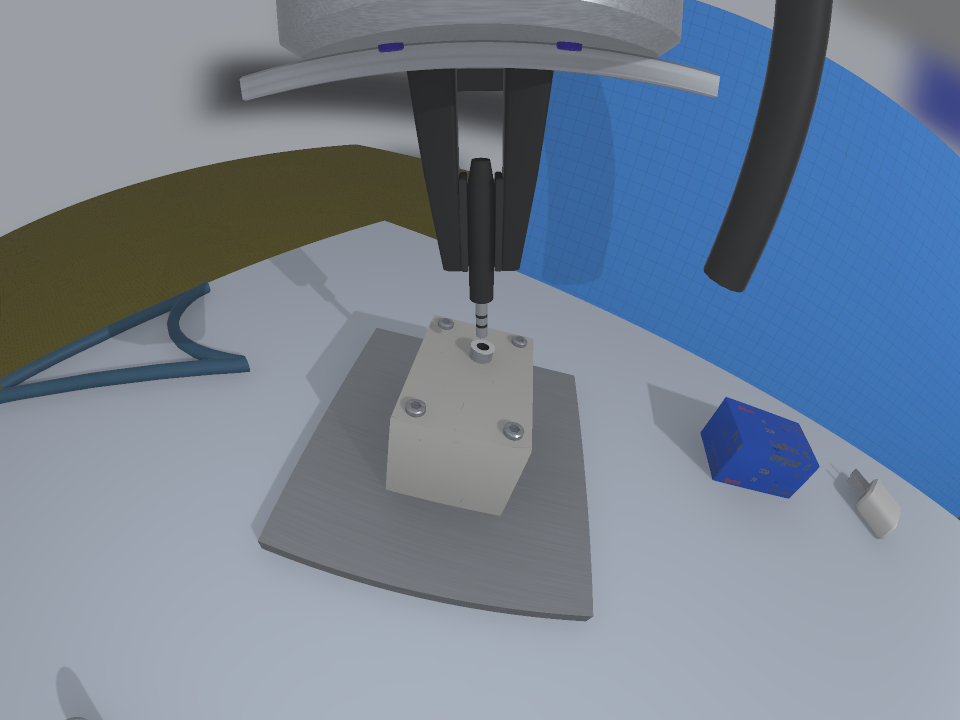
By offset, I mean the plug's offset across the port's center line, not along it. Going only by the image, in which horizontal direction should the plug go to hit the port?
Rightward
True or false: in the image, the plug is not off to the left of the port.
False
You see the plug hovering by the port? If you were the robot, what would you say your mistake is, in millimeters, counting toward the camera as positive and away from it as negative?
+5.1 mm
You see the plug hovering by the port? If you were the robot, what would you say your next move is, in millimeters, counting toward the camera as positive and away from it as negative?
-5.1 mm
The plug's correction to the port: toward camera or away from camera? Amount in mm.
Away from camera, 5.1 mm.
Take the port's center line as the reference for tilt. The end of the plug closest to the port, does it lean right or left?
It leans right.
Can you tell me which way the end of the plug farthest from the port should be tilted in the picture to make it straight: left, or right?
Right
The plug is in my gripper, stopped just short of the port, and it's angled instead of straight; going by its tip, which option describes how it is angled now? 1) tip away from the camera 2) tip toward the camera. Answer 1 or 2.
1
